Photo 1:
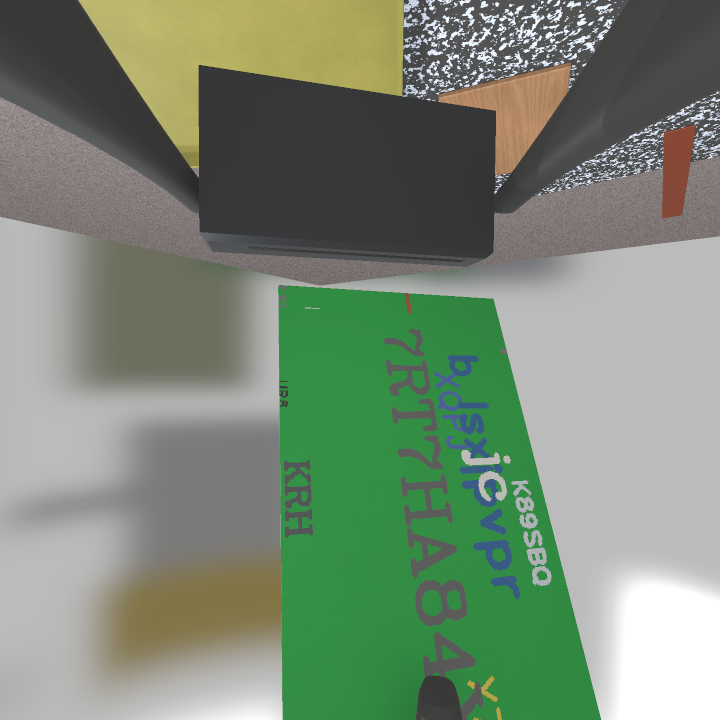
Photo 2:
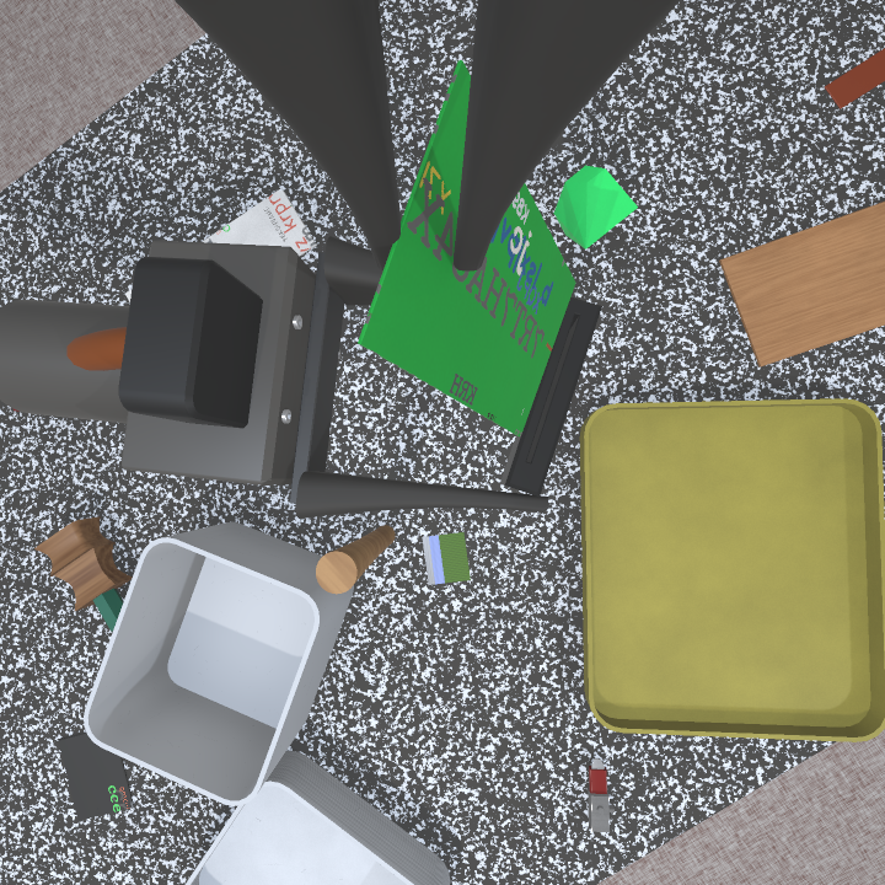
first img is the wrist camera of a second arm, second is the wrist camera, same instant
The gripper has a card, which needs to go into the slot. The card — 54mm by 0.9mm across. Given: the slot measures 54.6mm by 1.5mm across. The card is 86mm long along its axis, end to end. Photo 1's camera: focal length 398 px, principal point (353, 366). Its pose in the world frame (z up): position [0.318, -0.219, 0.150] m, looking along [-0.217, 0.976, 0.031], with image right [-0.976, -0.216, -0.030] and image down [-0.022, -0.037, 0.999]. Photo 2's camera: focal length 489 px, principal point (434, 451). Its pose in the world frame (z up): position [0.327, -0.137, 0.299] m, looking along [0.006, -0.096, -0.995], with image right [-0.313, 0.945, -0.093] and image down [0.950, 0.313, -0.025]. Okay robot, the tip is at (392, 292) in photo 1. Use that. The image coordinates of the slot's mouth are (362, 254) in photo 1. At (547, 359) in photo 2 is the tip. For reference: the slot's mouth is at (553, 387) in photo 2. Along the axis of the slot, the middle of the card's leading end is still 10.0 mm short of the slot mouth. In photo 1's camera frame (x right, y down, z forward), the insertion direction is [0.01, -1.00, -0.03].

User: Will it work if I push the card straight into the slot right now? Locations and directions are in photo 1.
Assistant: Not yet. Swing the card's tail end 6.5° left and 24.5° farther from the camera, pivoting on its tip. Shift the card 0.007 m left and 0.004 m farther from the camera. Then push it straight in.

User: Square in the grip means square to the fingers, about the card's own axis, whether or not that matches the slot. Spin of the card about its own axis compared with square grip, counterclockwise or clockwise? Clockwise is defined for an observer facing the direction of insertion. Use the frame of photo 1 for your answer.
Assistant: clockwise
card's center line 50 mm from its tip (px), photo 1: (423, 514)
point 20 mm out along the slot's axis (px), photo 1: (361, 335)
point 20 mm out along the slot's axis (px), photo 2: (563, 376)
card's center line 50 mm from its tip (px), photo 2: (487, 291)
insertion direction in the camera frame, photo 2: [0.09, 0.05, 0.99]
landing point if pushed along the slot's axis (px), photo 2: (543, 366)
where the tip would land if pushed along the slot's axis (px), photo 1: (393, 250)
